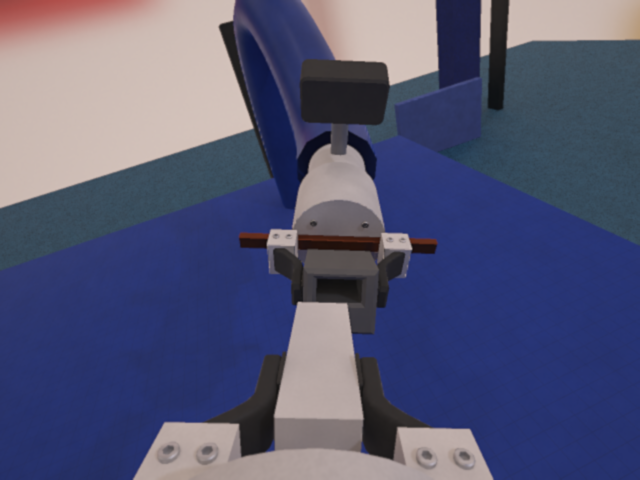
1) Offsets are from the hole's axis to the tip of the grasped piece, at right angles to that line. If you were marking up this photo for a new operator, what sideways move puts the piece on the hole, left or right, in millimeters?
Right, 8.7 mm
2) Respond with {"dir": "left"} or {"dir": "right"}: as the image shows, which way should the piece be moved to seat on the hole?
{"dir": "right"}
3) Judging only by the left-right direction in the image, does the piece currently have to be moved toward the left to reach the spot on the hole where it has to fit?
No
